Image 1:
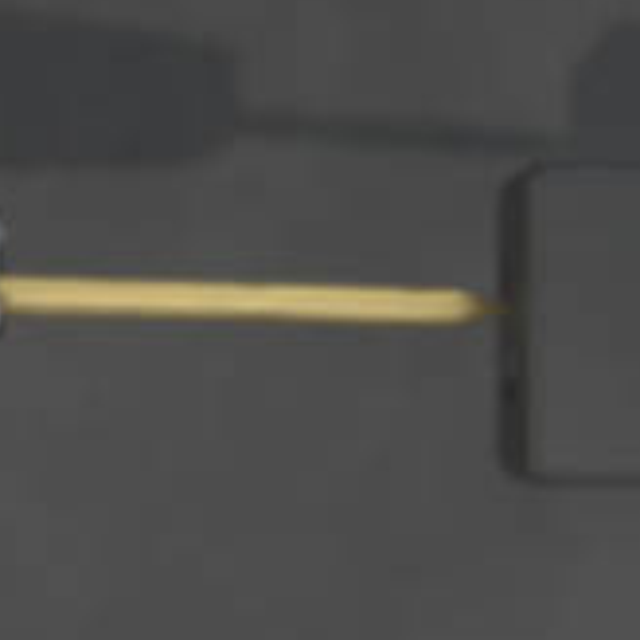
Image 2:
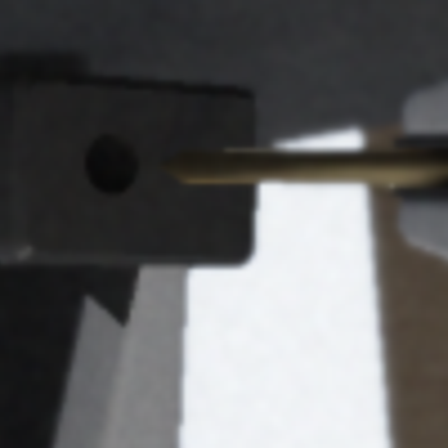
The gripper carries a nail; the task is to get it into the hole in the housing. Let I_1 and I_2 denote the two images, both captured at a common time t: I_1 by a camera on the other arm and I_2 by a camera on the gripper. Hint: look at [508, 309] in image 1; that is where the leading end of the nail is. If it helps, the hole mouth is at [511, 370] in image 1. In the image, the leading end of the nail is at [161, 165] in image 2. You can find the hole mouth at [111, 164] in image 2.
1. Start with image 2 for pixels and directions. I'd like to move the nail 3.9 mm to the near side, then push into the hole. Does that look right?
Yes. It's already straight, so go ahead.
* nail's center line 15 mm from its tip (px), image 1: [268, 302]
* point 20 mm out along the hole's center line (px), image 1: [188, 364]
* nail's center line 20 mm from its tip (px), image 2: [323, 167]
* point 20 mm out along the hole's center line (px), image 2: [271, 165]
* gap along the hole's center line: 0.1 mm
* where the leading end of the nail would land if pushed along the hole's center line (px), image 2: [160, 165]
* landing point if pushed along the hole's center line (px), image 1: [511, 309]
